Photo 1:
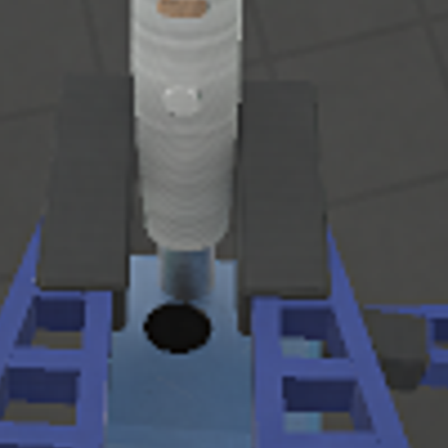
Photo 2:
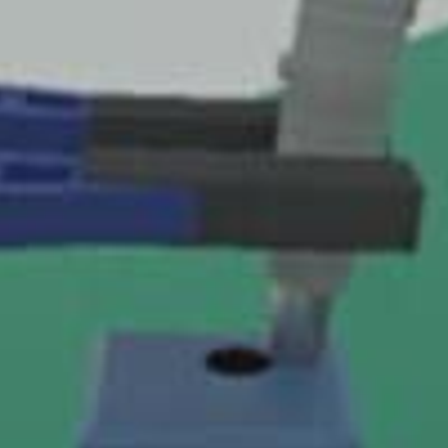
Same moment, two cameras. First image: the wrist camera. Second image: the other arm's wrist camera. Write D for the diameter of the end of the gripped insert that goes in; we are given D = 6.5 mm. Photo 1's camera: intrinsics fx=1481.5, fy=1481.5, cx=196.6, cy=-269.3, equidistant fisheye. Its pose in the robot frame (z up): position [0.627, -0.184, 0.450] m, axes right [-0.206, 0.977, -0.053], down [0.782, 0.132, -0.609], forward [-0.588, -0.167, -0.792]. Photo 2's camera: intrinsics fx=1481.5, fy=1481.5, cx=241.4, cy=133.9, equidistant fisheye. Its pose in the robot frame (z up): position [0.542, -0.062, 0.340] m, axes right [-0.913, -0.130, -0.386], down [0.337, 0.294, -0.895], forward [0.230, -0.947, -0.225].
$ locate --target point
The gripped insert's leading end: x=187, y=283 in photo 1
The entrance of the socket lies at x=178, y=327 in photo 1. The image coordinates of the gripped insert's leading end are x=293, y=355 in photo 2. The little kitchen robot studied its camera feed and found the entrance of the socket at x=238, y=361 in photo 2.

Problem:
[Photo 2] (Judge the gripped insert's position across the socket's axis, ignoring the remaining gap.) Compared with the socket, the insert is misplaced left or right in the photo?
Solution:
Right
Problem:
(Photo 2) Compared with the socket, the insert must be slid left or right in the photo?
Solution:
Left
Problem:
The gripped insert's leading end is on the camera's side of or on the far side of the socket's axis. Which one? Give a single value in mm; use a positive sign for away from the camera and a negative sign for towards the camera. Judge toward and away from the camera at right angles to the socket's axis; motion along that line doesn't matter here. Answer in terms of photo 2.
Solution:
-0.3
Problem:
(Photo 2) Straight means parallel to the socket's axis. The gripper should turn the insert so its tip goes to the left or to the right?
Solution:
So the tip goes to the right.
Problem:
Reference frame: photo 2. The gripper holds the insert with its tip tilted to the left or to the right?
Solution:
The tip is tilted to the left.
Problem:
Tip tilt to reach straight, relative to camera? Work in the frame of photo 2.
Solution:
3° away from the camera.
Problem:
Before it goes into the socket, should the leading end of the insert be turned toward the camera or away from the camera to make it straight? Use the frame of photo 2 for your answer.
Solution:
away
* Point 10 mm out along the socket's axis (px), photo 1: x=180, y=271
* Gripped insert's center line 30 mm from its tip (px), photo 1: x=186, y=74
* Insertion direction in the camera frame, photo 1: [-0.04, 0.88, 0.48]
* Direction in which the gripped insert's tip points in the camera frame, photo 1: [0.00, 0.93, 0.36]
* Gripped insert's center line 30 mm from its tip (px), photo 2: x=341, y=83
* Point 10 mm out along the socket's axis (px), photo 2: x=240, y=275
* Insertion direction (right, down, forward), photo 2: [-0.02, 0.95, 0.30]
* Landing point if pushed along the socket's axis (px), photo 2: x=293, y=364
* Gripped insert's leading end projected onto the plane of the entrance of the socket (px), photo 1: x=186, y=289
